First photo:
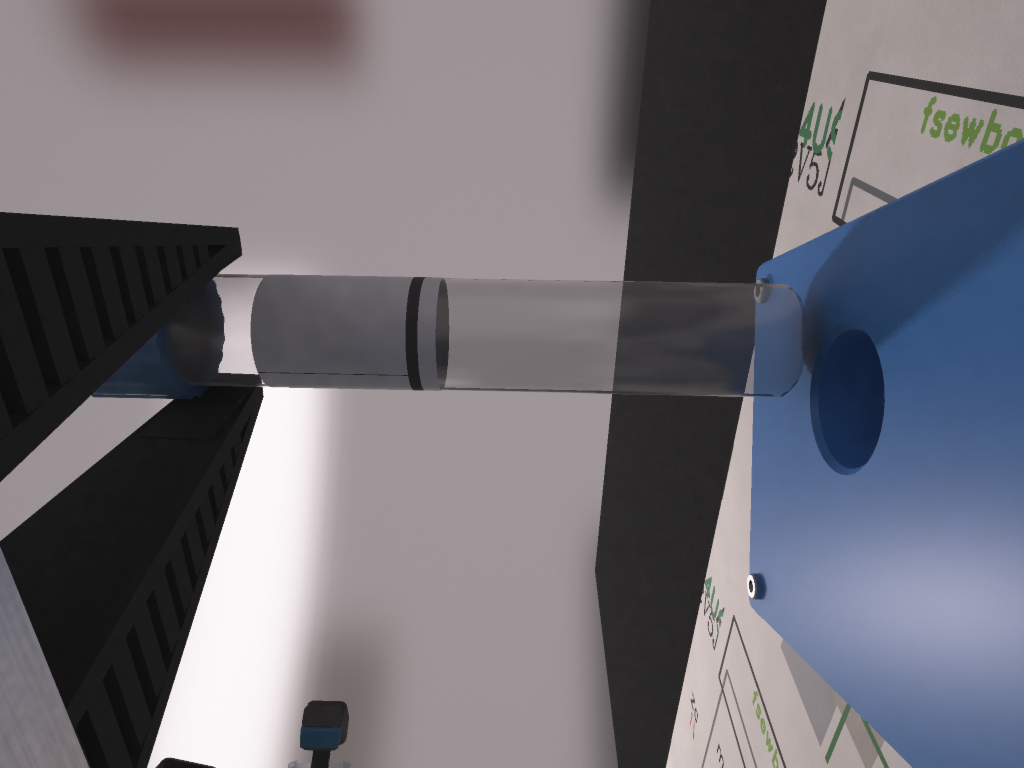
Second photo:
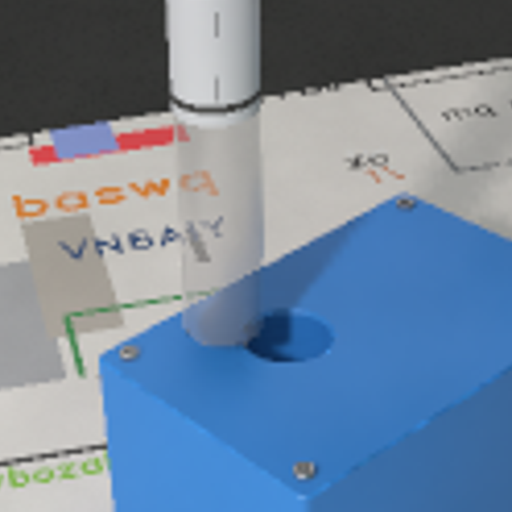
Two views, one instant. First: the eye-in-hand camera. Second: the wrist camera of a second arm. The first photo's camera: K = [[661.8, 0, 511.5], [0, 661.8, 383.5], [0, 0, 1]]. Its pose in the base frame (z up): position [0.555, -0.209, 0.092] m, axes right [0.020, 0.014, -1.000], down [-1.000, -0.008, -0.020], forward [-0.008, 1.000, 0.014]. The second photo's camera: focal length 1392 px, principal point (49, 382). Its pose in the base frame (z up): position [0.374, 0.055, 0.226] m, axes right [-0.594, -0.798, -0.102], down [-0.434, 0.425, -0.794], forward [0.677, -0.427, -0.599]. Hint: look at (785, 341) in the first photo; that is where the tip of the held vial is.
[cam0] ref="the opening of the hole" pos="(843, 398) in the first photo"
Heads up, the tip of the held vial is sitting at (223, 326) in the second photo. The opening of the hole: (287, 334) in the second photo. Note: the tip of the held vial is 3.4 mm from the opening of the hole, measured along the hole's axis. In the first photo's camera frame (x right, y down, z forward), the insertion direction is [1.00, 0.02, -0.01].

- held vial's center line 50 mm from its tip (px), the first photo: (455, 334)
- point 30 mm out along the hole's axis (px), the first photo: (619, 393)
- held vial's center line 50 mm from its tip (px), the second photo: (216, 115)
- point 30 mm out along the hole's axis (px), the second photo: (287, 214)
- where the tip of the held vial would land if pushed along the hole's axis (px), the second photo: (223, 340)
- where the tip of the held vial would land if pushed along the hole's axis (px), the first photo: (808, 341)

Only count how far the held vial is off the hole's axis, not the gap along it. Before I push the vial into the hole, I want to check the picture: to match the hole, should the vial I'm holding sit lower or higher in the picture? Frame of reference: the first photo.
lower

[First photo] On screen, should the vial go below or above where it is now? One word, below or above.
below

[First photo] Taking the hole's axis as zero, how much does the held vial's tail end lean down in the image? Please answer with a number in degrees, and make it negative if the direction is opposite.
0.0

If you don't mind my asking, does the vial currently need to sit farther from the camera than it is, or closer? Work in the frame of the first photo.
closer

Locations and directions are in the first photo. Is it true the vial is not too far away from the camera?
No
